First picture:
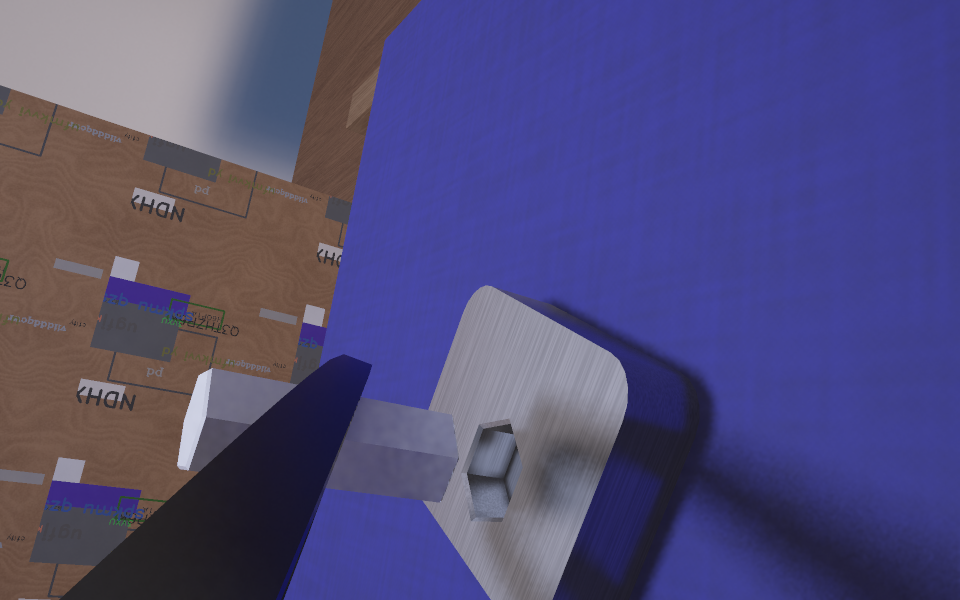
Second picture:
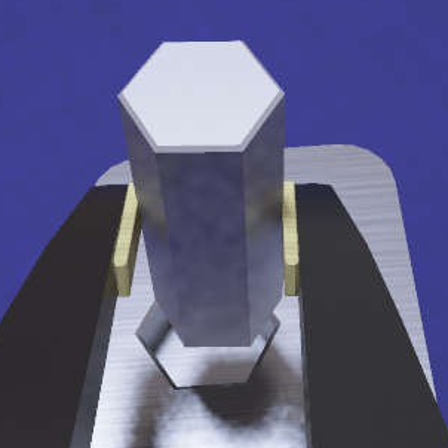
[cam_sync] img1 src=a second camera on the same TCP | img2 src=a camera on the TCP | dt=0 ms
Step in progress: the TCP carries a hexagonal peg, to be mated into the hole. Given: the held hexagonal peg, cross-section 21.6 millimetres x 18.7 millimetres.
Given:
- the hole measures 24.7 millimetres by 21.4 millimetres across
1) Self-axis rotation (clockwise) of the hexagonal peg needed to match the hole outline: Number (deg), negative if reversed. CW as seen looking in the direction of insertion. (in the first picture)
-4

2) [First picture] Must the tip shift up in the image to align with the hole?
no

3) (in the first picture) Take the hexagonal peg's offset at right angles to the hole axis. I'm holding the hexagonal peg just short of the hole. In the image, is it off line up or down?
up

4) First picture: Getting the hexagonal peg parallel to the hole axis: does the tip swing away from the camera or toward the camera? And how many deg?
away, 1 deg

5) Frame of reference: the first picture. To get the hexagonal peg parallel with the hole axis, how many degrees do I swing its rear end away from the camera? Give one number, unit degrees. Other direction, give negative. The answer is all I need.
-1

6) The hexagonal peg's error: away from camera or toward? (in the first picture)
Toward the camera.

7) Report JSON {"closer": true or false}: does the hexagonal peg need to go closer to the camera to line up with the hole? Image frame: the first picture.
{"closer": false}

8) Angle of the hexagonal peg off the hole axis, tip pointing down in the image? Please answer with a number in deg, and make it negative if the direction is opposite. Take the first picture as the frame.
0
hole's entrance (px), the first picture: (489,470)
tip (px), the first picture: (437,458)
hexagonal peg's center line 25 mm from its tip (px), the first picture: (330,440)
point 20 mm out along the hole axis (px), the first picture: (415,458)
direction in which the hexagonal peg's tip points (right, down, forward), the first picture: [0.85, 0.24, 0.46]
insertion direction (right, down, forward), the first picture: [0.84, 0.25, 0.48]
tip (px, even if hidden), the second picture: (218,299)
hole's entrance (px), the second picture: (208,328)
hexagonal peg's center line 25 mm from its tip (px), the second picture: (211,214)
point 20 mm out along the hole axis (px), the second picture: (202,272)
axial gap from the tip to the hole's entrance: 17 mm
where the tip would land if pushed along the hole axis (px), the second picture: (222,344)
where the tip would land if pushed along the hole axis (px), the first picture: (499,468)

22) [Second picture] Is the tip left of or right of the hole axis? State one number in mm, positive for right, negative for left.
2
